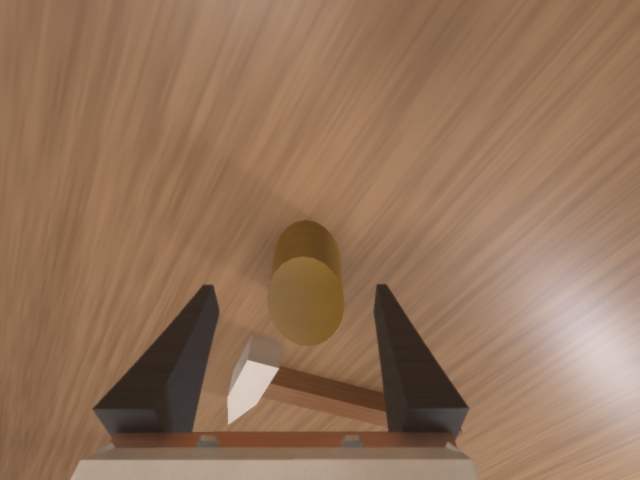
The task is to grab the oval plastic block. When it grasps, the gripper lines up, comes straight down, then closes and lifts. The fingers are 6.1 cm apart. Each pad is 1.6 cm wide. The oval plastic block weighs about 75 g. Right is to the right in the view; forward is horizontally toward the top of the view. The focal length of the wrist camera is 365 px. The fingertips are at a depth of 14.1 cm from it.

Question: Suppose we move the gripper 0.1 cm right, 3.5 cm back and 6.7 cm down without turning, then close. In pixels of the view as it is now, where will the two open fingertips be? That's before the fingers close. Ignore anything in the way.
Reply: [254, 258] and [358, 258]

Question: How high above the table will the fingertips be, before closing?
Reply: 1.2 cm

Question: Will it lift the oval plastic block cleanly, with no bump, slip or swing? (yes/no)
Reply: yes

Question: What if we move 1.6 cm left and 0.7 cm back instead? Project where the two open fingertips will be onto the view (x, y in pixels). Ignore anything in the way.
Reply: [179, 310] and [333, 310]

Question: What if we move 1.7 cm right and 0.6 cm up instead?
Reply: [258, 310] and [422, 310]

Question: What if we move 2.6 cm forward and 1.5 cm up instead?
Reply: [191, 274] and [388, 273]

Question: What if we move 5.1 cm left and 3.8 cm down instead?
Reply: [127, 239] and [257, 239]

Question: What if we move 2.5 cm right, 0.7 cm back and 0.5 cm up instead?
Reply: [281, 320] and [439, 319]

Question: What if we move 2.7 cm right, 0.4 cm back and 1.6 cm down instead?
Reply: [291, 277] and [433, 277]

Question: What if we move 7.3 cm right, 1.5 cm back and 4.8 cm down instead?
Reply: [383, 252] and [502, 251]

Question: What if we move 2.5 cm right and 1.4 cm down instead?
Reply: [283, 272] and [430, 272]
